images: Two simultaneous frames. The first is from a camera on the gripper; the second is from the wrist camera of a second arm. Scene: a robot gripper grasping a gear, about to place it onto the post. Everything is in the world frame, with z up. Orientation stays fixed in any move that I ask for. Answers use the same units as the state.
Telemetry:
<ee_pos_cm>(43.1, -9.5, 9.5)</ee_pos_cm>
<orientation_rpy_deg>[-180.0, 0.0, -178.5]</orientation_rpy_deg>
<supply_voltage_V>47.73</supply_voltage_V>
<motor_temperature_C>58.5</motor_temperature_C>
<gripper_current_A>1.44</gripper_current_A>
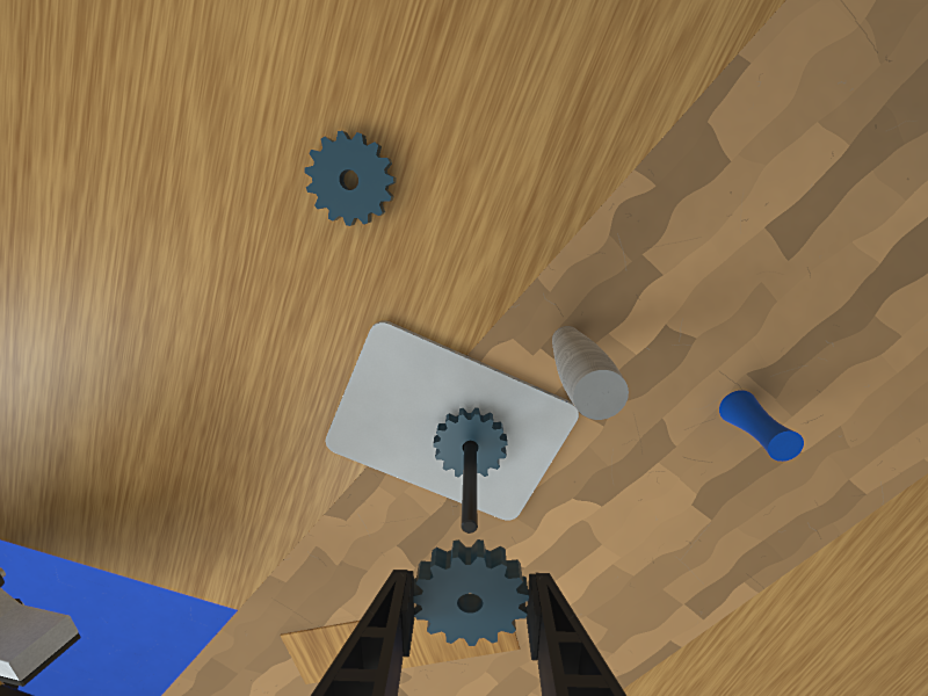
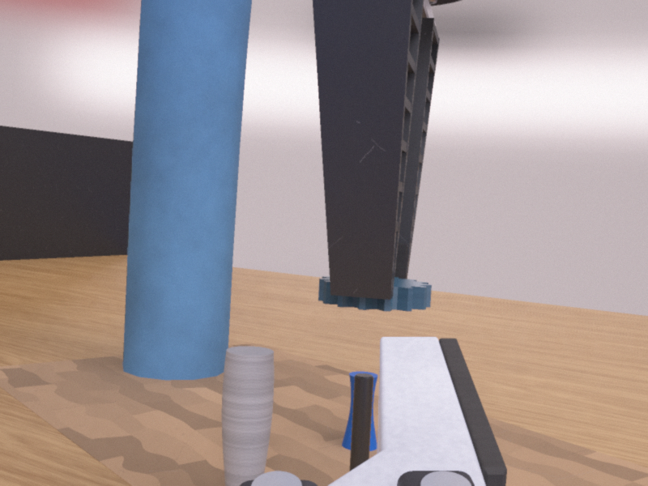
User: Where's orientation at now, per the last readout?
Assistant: [-180.0, 0.0, -178.5]
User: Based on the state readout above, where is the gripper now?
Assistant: (43.1, -9.5, 9.5)
